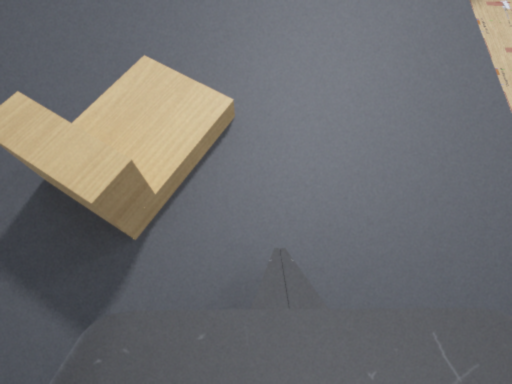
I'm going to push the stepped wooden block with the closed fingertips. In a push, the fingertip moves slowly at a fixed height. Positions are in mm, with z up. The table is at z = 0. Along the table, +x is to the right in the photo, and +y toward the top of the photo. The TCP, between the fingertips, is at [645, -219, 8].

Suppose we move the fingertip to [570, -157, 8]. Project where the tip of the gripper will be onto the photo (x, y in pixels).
[119, 134]

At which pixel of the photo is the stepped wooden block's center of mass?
[119, 146]

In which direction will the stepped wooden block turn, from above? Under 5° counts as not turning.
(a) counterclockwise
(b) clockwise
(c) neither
a

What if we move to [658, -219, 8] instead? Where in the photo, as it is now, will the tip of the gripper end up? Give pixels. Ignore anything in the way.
[311, 260]
